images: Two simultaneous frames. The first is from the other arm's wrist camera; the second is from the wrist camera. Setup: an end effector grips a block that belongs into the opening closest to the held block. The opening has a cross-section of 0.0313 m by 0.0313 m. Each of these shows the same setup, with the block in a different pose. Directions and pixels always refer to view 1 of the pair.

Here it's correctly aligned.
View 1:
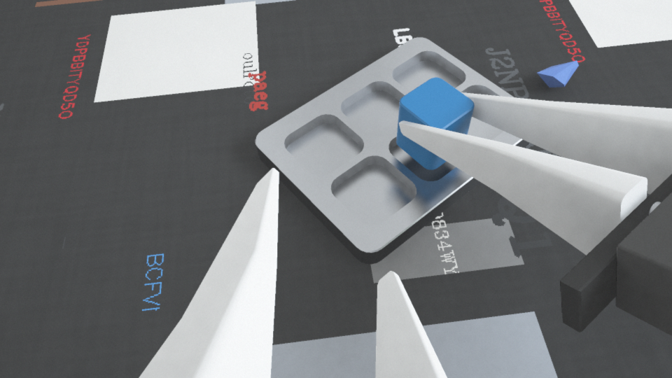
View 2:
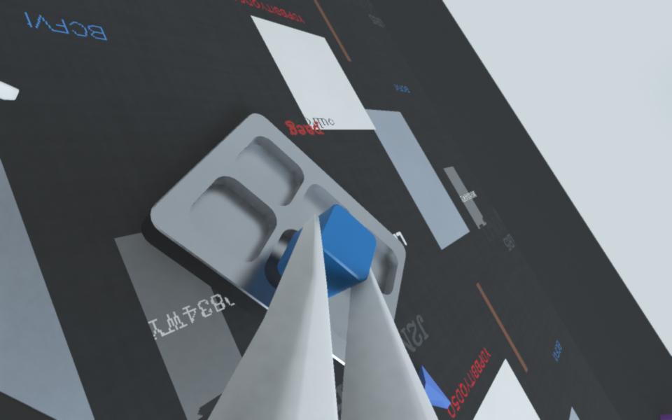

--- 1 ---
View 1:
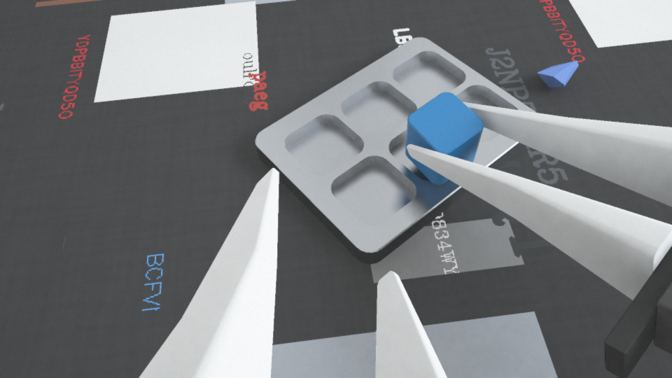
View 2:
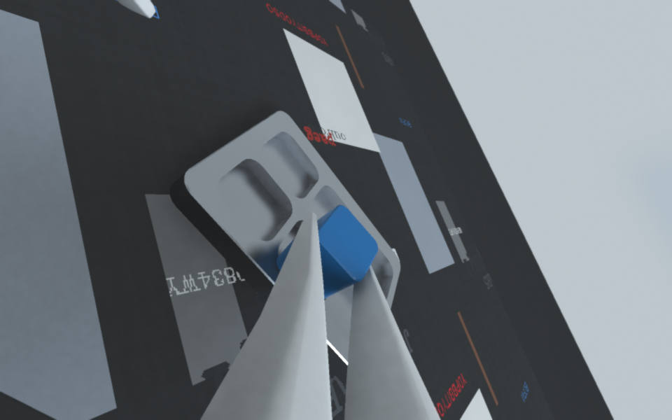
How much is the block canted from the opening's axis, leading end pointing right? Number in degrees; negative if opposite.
+0.5

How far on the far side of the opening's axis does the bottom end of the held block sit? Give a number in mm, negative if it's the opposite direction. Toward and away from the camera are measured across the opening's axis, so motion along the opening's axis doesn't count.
-5

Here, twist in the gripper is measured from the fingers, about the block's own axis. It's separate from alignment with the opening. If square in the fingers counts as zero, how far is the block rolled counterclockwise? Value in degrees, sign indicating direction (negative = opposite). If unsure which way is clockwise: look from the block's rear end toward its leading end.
-10.6

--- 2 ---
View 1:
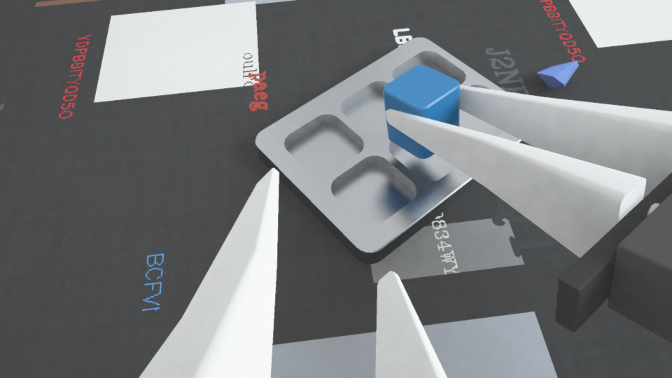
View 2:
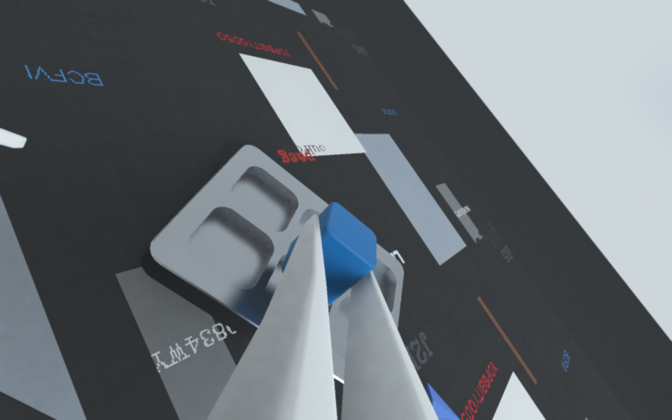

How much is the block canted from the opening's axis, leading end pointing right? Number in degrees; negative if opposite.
+8.8

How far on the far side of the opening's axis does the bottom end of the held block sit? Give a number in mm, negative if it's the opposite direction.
-4

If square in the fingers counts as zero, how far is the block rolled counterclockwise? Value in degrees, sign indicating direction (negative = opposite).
-0.6

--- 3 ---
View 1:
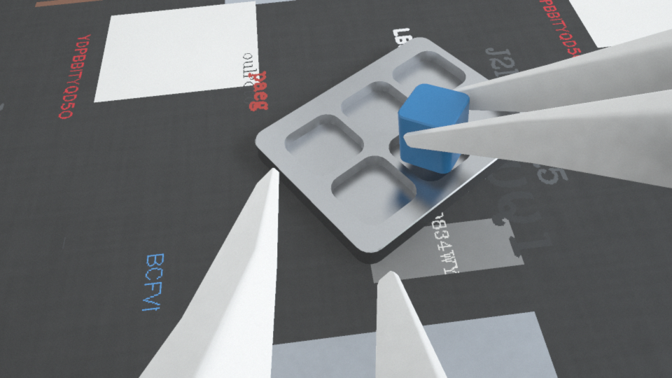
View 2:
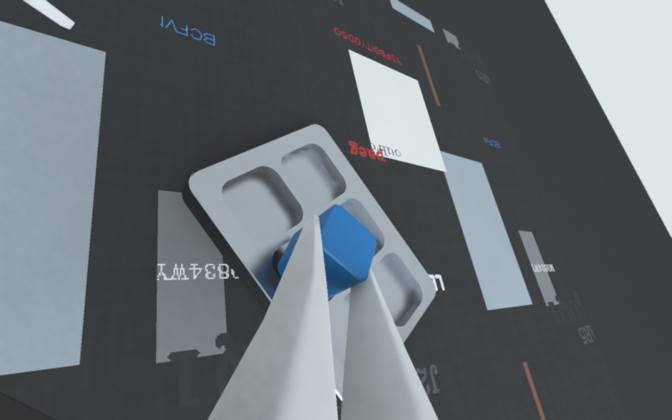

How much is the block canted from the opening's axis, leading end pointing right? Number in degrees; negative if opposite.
+6.5

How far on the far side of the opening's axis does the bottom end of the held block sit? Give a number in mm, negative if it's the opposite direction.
-4

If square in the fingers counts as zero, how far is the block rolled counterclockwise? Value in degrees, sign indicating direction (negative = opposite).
0.0

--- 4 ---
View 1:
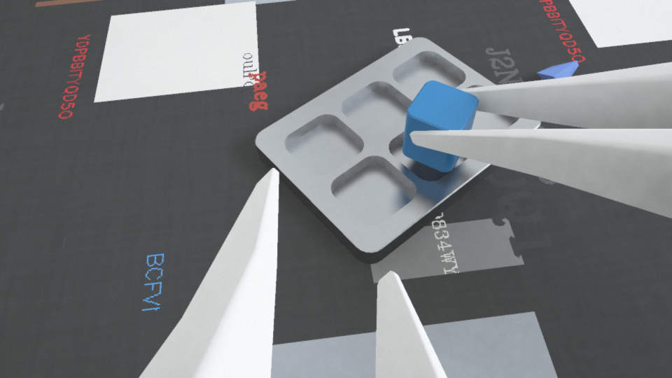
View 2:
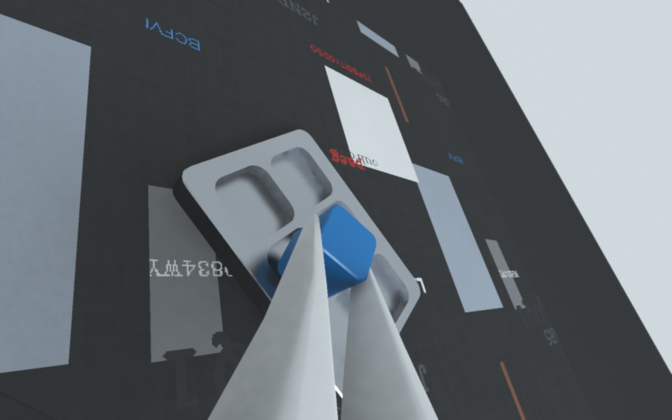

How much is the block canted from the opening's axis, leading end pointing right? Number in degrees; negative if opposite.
-0.6

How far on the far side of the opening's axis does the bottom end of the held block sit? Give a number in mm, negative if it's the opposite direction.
-2

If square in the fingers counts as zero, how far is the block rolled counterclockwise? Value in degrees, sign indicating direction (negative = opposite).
0.0
